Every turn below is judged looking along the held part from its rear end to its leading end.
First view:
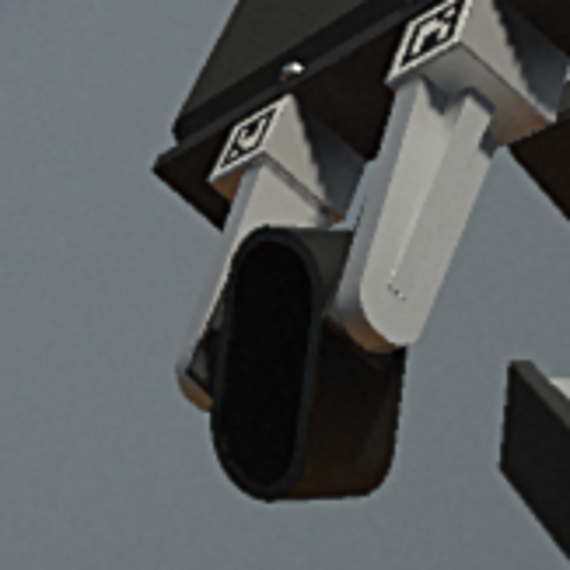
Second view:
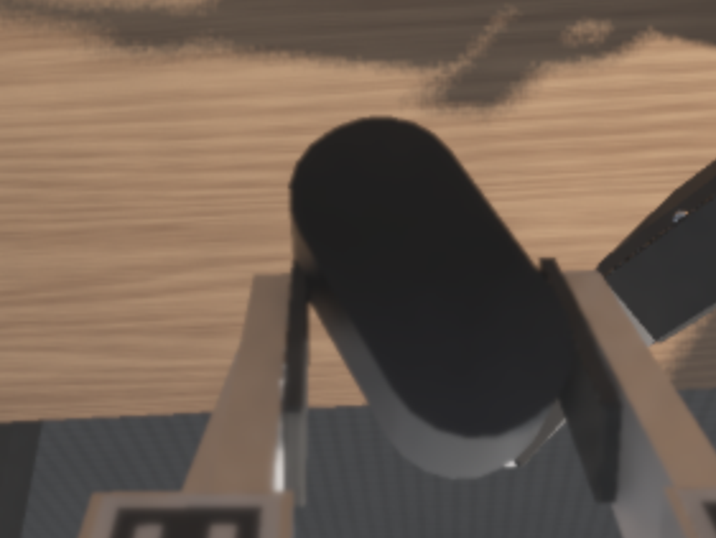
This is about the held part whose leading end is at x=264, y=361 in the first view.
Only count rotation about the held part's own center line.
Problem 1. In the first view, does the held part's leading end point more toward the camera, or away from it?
toward
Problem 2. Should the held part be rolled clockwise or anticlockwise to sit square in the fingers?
clockwise
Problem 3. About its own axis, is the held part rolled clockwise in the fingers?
no
